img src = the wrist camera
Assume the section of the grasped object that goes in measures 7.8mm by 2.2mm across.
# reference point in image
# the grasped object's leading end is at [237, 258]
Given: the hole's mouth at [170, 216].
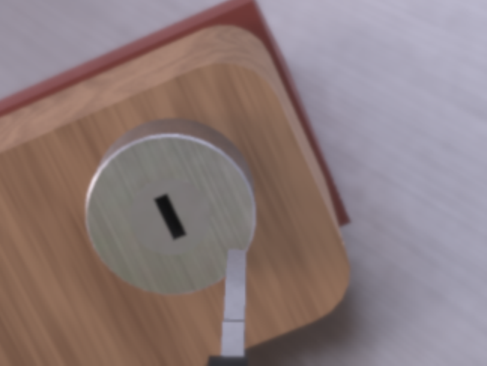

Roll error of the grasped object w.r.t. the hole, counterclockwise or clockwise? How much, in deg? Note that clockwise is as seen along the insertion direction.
24° clockwise
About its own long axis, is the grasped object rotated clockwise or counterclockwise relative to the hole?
clockwise
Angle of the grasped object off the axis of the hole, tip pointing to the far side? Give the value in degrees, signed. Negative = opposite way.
-1
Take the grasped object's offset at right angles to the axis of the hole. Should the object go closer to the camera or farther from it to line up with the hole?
Farther
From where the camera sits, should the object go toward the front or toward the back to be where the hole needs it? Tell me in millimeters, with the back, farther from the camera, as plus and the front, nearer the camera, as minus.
+11 mm
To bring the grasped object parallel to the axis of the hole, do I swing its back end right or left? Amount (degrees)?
2° right
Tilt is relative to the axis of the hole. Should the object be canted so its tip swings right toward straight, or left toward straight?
Left
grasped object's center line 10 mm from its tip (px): [235, 302]
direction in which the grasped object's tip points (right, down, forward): [0.04, -0.18, 0.98]
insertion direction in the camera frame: [0.01, -0.17, 0.99]
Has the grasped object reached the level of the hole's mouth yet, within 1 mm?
no
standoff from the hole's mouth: 33 mm
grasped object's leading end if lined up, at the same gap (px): [150, 331]
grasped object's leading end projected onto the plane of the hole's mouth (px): [235, 160]
